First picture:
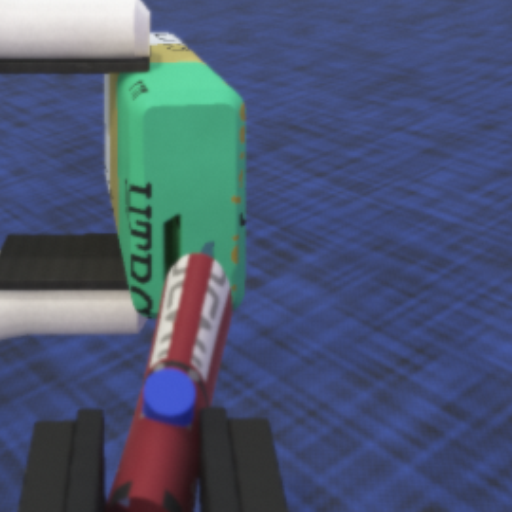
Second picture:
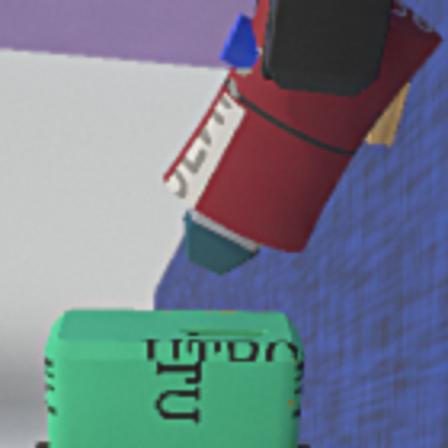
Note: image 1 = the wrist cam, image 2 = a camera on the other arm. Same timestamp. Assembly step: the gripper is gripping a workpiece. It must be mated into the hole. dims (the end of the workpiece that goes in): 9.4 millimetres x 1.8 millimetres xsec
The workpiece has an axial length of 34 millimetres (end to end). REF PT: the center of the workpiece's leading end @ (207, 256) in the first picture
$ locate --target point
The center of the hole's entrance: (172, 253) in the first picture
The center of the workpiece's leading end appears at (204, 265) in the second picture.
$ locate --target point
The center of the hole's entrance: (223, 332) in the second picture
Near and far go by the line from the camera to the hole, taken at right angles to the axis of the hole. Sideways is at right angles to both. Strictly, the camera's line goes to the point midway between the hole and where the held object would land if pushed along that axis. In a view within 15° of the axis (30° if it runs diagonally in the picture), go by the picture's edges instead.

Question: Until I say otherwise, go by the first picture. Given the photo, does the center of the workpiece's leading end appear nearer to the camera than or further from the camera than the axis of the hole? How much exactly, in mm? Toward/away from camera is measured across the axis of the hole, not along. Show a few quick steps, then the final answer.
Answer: The first picture: tip at (207, 256), hole at (172, 253)
The second picture: tip at (204, 265), hole at (223, 332)
Let g be the gap along the axis, d the offset away from the first picture's camera, and s the offset to the right in the first picture
s ≈ 3.8 mm
In the first picture it looks 1.7 mm out along the axis: 0.4 g + 0.91 d - 0.04 s = 1.7
In the second picture it looks 7.5 mm out along the axis: 0.95 g + 0.13 d + 0.3 s = 7.5
Solving: g = 6.8 mm, d = -1.0 mm
Final answer: nearer, 1.0 mm

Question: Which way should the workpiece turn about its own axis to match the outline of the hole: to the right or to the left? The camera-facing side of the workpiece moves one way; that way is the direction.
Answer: left

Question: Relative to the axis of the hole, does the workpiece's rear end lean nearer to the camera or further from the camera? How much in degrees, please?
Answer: further, 17°

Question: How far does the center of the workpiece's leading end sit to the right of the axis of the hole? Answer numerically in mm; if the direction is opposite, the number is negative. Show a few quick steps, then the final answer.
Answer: Tip at (207, 256), hole at (172, 253)
Gap along the axis ≈ 6.9 mm
Pushed straight in, it lands at (197, 234)
Its miss has a component of 30.4 px to the right
Scale that way ≈ 7.99 px/mm
Offset = 30.4 / 7.99 = 3.8 mm
Final answer: 3.8

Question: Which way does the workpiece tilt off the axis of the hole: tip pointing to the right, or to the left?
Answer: right

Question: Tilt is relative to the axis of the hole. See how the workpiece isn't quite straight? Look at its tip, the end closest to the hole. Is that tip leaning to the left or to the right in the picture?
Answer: Right
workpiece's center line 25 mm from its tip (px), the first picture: (162, 458)
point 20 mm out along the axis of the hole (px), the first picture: (200, 330)
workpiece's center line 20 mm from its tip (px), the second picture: (290, 118)
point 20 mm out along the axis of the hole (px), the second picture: (230, 151)
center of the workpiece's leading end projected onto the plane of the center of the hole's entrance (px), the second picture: (203, 323)
